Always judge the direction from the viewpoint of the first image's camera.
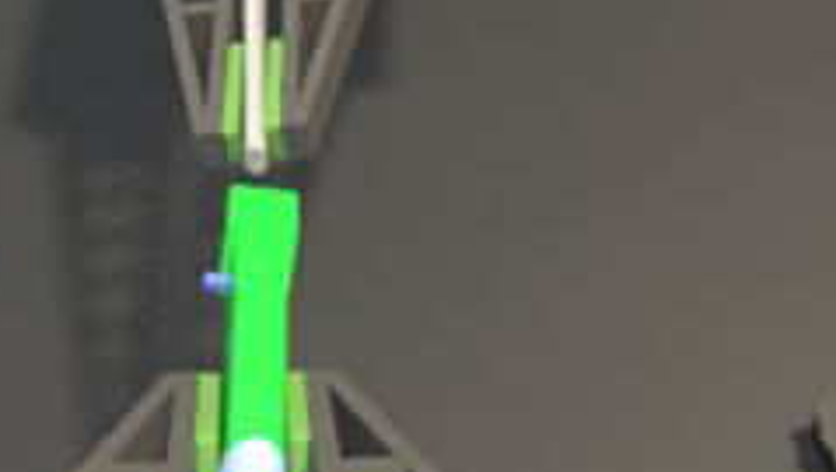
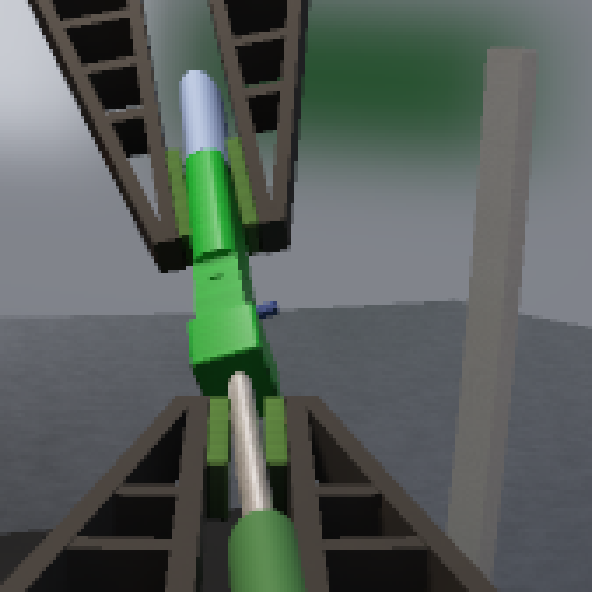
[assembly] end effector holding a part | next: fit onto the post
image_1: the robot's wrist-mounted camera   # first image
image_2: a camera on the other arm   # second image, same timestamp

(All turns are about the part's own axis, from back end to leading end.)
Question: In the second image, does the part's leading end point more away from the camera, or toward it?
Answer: Toward
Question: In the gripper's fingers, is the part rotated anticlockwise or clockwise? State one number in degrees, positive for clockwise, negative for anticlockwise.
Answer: 8
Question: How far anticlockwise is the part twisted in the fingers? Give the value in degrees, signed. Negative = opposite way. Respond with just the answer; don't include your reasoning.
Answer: -8
